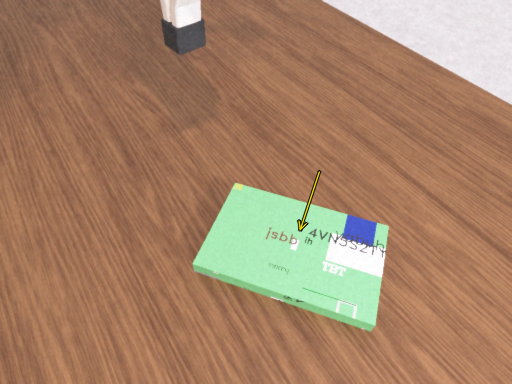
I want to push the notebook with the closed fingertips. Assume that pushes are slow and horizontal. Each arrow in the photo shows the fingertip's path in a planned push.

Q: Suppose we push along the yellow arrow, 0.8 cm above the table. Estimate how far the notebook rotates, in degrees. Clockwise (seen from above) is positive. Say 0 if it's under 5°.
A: 0
